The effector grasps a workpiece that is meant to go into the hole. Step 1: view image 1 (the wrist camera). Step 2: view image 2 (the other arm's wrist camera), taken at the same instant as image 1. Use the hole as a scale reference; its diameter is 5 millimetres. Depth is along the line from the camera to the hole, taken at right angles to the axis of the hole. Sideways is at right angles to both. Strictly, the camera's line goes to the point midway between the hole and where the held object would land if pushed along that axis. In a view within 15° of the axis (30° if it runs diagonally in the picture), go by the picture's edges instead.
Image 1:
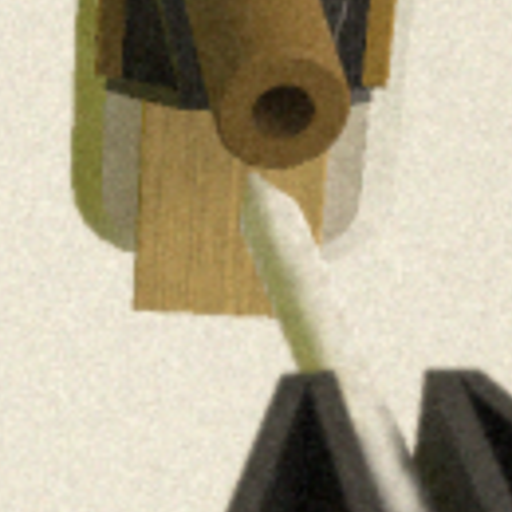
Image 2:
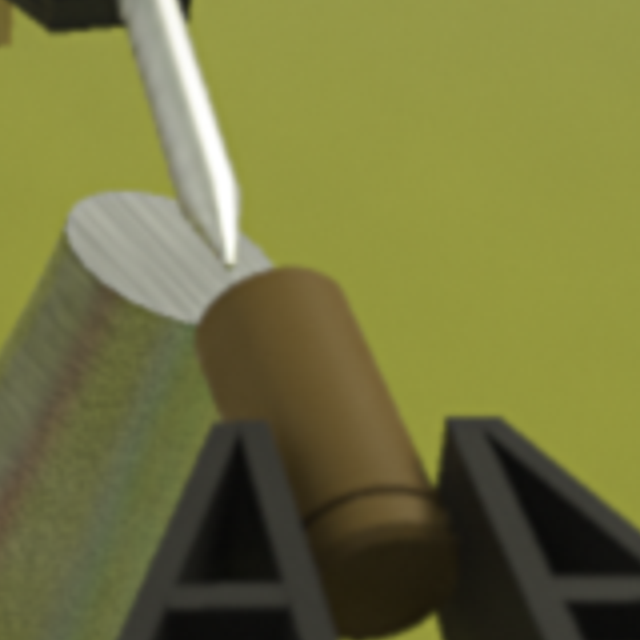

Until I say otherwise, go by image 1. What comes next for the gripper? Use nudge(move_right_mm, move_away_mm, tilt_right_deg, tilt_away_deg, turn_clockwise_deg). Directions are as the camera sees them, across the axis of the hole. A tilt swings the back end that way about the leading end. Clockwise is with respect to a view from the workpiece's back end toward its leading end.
nudge(3.6, 1.7, -4, 1, 0)
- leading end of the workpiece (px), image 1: [251, 176]
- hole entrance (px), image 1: [282, 112]
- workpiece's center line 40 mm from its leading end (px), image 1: [381, 477]
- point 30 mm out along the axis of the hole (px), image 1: [343, 323]
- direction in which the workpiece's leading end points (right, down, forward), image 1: [-0.07, -0.57, 0.82]
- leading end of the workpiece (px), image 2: [230, 266]
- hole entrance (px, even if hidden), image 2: [269, 324]
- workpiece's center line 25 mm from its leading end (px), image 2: [161, 47]
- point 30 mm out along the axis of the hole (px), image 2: [161, 68]
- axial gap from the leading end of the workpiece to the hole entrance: 11 mm
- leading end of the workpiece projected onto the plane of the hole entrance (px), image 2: [271, 365]
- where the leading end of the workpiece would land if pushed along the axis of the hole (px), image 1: [233, 107]
